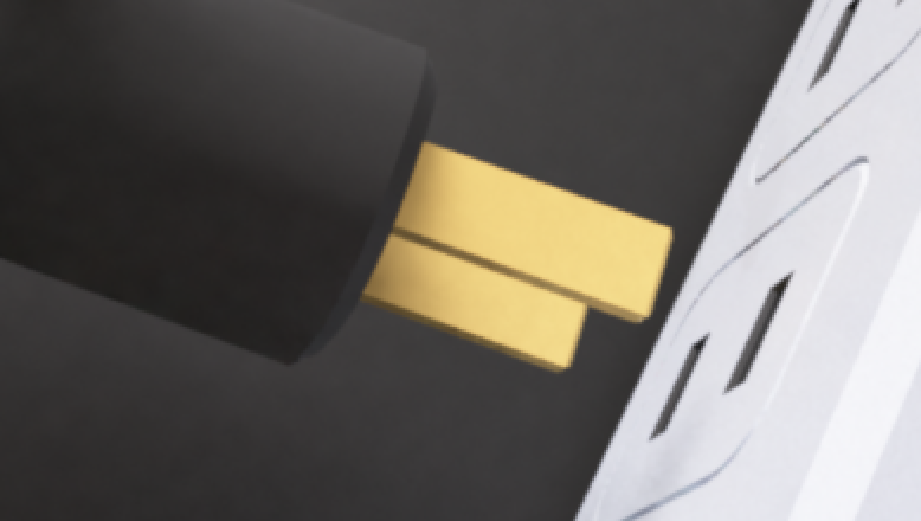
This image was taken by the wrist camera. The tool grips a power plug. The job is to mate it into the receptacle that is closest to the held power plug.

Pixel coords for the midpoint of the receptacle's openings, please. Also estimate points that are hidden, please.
[716, 361]

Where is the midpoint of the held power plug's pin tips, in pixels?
[616, 306]

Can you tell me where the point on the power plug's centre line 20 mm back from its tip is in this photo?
[335, 205]

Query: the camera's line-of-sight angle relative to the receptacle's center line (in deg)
78

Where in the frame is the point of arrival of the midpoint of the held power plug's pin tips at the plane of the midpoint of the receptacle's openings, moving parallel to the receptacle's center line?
[718, 354]

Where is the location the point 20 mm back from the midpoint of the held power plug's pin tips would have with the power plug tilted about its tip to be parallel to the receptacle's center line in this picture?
[345, 181]

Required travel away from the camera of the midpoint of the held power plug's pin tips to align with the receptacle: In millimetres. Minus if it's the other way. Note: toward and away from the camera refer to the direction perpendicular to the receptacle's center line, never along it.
-0.7

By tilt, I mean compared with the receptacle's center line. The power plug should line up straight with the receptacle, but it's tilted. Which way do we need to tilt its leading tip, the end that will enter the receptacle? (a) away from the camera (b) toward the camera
b

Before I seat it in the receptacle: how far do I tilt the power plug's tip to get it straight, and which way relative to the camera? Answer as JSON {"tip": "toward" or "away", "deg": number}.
{"tip": "toward", "deg": 7}

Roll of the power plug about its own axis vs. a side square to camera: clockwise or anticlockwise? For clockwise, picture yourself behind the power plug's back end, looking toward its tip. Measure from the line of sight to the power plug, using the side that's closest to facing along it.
anticlockwise
